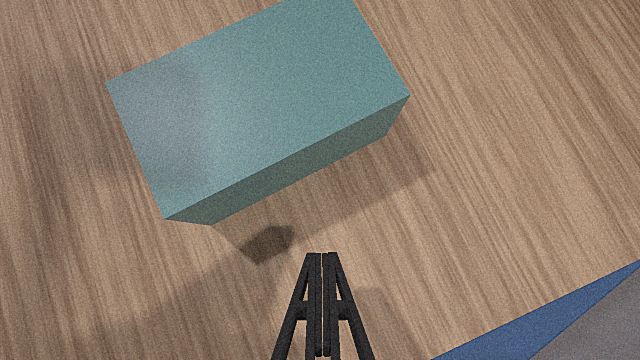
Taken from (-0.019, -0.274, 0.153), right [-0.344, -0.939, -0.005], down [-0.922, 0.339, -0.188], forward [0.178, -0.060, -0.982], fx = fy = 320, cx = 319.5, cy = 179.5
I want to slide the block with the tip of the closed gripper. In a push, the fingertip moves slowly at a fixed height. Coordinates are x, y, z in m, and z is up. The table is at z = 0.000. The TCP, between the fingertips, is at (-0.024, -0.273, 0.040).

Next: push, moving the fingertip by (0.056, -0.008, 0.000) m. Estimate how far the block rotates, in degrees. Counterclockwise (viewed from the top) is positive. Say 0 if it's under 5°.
10

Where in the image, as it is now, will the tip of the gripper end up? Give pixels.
(291, 106)

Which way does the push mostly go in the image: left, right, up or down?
up
